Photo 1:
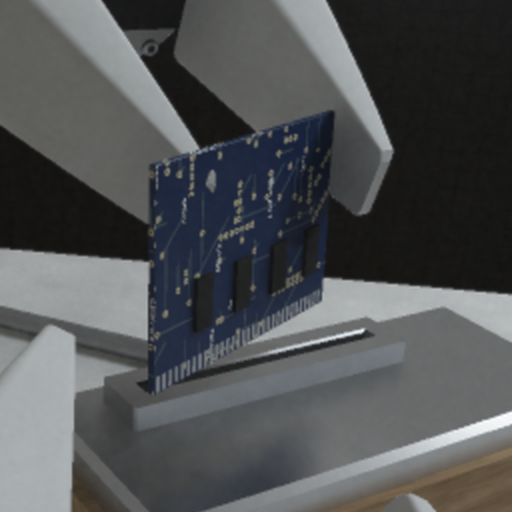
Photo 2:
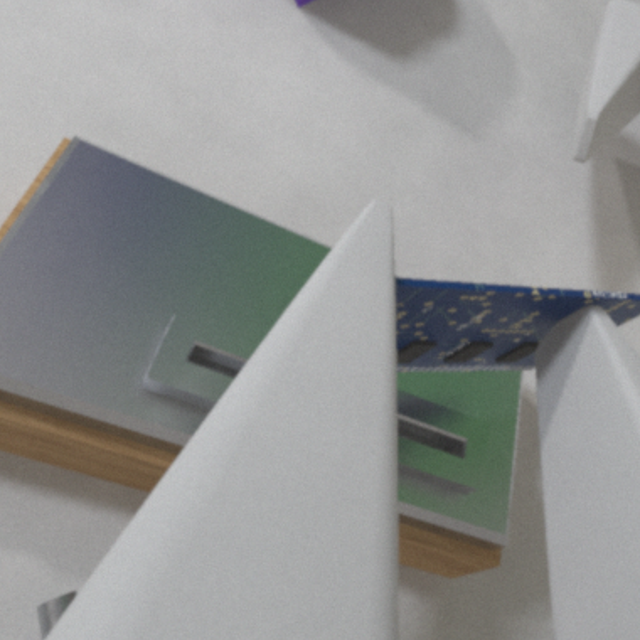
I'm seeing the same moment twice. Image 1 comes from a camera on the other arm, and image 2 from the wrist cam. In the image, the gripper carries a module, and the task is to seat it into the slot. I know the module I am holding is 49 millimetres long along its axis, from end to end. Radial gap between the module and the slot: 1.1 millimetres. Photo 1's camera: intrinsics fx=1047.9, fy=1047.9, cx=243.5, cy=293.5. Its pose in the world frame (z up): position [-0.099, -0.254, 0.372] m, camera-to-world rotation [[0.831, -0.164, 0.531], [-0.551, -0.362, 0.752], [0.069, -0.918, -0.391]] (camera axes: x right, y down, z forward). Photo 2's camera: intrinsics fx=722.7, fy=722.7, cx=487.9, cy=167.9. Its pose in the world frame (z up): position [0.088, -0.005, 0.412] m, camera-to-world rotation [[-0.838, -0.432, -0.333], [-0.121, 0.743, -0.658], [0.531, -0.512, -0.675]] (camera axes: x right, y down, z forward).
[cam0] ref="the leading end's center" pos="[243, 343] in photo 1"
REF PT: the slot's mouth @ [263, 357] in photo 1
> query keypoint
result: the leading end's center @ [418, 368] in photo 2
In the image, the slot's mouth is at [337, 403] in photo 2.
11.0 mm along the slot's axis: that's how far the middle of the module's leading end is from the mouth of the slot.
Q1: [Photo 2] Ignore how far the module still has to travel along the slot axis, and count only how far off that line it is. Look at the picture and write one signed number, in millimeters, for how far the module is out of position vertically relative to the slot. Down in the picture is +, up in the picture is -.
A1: -8 mm
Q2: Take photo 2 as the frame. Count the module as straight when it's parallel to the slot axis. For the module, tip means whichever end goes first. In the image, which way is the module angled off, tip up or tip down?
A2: Tip up
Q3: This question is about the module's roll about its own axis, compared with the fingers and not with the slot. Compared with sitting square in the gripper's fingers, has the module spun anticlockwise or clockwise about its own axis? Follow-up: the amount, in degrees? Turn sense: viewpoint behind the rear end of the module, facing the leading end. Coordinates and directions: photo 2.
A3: anticlockwise, 21°
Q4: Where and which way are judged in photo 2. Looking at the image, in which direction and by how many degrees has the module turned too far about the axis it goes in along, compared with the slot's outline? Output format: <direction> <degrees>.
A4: counterclockwise 21
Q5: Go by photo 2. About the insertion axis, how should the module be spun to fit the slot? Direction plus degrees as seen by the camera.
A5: CW 21°
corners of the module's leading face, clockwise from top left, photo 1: [151, 391], [313, 301], [319, 303], [157, 394]
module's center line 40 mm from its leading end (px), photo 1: [251, 173]
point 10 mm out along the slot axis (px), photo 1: [266, 320]
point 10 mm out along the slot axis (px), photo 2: [355, 389]
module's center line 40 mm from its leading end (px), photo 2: [517, 307]
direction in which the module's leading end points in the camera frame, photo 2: [-0.54, 0.48, 0.69]
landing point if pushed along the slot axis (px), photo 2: [397, 383]
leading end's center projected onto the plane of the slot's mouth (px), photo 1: [240, 385]
